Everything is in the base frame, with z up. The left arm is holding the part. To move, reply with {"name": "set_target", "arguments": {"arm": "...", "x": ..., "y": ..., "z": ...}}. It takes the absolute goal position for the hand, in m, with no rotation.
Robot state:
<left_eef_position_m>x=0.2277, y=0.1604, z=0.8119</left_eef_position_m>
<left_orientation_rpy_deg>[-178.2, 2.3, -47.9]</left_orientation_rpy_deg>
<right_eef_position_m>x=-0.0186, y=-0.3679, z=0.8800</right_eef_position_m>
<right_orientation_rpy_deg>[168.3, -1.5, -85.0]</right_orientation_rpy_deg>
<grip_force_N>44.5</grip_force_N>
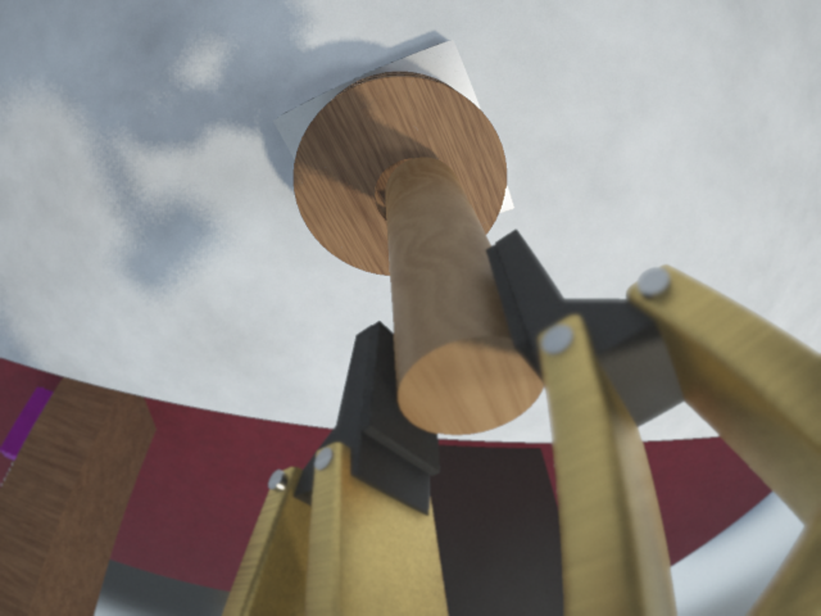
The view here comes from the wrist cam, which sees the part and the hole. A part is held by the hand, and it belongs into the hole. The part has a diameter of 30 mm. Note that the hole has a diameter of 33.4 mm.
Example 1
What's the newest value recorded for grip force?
44.5 N
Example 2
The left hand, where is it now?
x=0.2277, y=0.1604, z=0.8119
